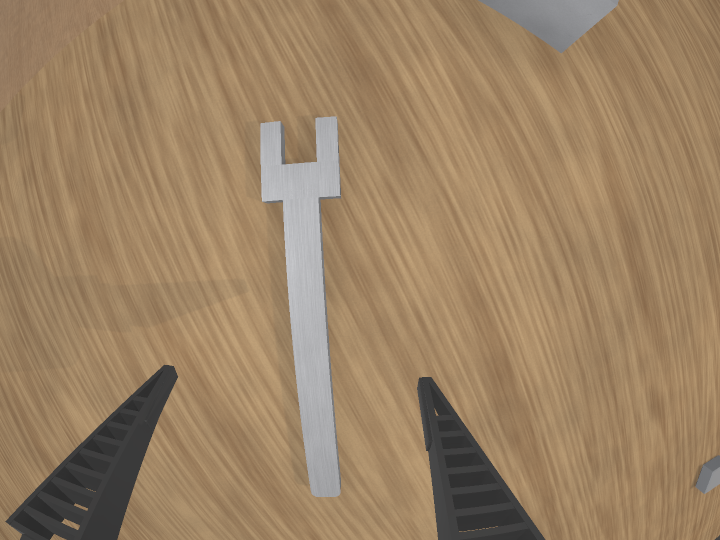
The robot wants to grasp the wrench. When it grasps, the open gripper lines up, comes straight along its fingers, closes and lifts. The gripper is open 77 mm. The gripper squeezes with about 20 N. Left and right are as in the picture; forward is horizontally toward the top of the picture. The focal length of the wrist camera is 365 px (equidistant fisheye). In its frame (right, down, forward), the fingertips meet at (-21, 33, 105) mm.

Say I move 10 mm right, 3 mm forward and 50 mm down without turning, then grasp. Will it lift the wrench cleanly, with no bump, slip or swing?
No.
